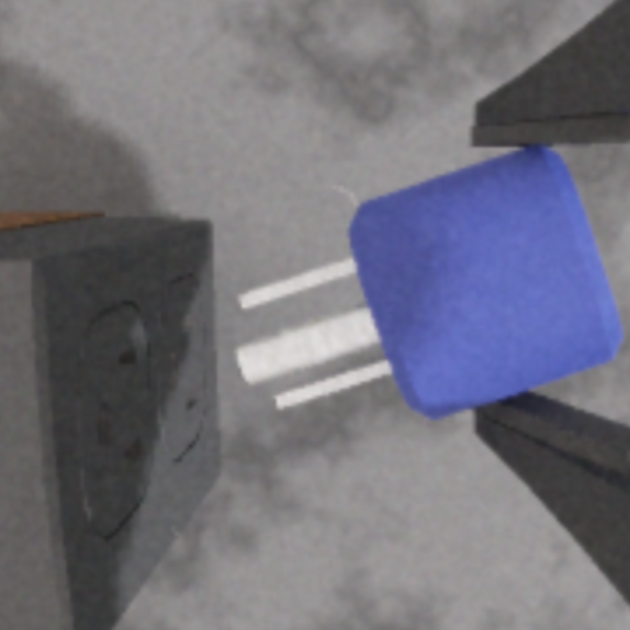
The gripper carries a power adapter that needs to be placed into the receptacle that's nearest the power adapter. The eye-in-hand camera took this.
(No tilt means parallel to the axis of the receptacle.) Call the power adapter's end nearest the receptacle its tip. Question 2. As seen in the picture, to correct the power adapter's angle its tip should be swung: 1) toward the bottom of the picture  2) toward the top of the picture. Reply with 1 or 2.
2
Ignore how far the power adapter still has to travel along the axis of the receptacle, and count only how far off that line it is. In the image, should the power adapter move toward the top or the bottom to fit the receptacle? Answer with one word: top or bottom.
bottom
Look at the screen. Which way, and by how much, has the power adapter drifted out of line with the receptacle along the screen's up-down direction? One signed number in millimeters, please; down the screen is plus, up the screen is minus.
-8 mm
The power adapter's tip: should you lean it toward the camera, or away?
toward
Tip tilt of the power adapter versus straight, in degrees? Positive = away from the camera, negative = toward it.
+6°
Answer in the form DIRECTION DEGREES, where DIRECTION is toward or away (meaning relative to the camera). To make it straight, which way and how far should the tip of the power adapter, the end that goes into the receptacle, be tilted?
toward 6
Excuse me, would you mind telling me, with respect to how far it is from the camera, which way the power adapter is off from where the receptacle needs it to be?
Too near the camera
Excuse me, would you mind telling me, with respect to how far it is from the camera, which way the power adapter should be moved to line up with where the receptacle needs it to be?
Farther from the camera
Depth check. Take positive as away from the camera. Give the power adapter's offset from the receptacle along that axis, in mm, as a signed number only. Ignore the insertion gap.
-8
